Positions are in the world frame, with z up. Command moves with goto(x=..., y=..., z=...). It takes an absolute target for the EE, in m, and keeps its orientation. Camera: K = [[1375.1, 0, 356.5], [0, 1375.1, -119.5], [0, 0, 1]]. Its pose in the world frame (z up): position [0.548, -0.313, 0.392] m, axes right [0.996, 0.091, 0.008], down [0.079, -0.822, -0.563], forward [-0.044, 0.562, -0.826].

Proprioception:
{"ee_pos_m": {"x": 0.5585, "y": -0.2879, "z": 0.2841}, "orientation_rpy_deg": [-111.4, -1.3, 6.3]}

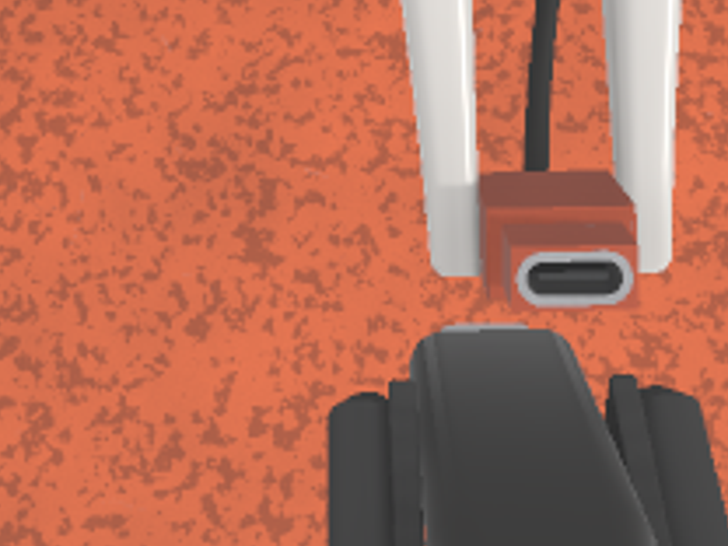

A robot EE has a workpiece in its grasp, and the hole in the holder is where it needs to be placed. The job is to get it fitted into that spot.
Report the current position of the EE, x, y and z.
{"x": 0.5585, "y": -0.2879, "z": 0.2841}
